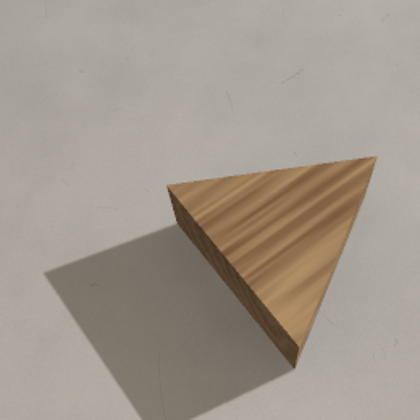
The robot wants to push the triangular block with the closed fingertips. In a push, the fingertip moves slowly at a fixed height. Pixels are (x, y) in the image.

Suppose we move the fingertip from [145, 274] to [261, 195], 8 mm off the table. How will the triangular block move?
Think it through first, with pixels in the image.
In the image, it goes mostly right.
The center of mass is at [280, 242]. Projected to the push's height, it's at [280, 248].
The push's line passes above the center of mass.
Pushing right, above the center of mass, turns it clockwise.
Answer: It slides, and turns clockwise by about 50° (seen from above).
